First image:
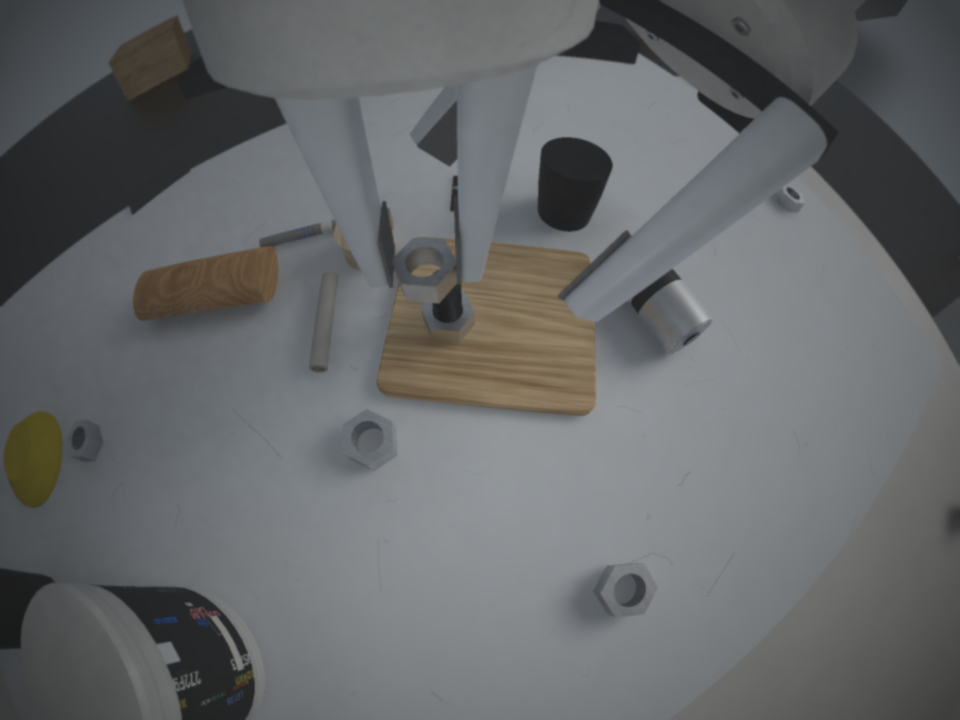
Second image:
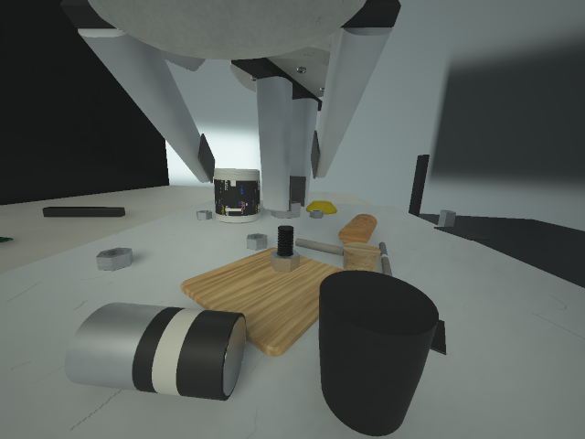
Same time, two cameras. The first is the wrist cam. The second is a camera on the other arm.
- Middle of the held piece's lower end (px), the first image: (427, 279)
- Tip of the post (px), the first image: (445, 280)
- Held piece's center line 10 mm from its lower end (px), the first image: (423, 261)
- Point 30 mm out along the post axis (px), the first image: (440, 222)
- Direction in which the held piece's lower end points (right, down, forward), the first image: [0.00, 0.41, 0.91]
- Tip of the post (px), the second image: (285, 227)
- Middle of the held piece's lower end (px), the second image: (285, 215)
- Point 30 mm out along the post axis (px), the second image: (287, 185)
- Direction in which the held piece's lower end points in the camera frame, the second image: [-0.03, 0.98, 0.20]
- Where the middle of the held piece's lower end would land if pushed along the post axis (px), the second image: (285, 224)
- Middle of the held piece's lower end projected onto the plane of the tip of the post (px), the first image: (428, 290)
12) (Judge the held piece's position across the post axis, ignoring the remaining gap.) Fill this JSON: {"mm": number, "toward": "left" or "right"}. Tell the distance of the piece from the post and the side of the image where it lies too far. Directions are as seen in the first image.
{"mm": 6.2, "toward": "left"}
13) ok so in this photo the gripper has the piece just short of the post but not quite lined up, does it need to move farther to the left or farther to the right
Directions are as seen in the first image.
farther to the right
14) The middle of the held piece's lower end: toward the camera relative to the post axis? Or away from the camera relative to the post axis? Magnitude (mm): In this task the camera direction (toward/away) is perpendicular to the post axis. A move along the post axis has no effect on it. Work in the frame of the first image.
Toward, 3.6 mm
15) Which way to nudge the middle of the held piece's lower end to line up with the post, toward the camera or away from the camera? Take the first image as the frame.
Away
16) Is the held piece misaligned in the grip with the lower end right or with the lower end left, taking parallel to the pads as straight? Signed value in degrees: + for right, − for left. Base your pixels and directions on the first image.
2
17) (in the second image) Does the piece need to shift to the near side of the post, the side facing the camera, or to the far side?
near
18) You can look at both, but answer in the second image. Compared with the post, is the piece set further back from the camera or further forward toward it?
Further back
